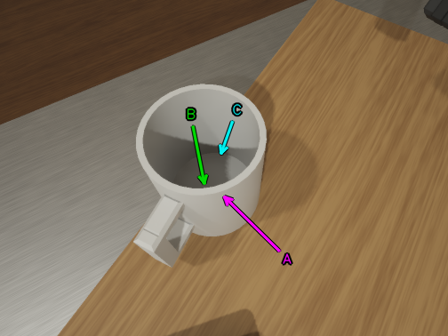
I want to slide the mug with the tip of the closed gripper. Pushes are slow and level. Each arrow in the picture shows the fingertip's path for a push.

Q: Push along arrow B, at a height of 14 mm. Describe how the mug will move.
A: It slides along with almost no turn.
